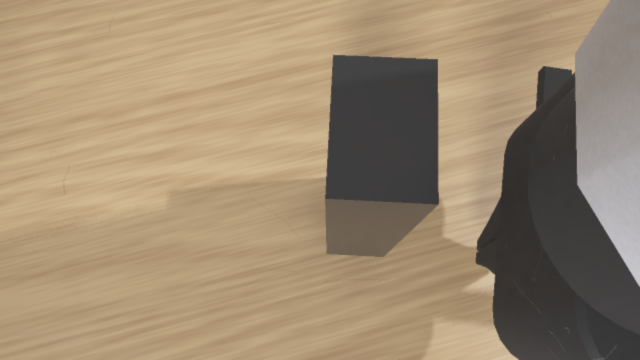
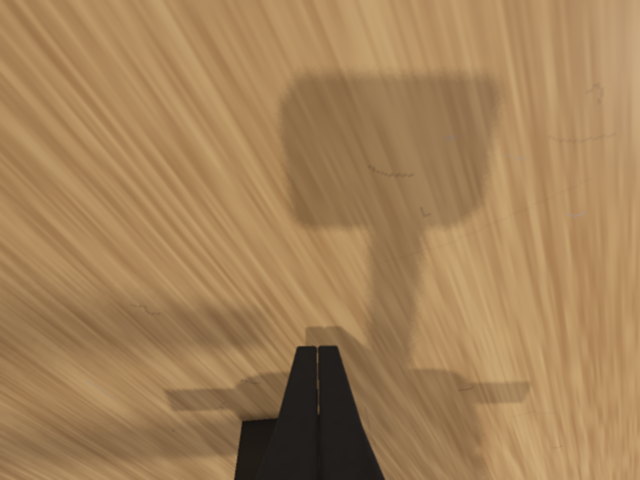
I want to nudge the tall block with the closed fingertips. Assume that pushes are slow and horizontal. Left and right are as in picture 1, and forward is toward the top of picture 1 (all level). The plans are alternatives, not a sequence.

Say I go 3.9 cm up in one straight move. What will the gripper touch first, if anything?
Nothing

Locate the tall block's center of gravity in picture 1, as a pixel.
[365, 185]

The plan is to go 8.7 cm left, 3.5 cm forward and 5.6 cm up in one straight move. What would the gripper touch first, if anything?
The tall block

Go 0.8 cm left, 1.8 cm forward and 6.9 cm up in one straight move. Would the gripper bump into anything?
No.

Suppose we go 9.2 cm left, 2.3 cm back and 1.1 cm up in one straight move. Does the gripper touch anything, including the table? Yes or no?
Yes
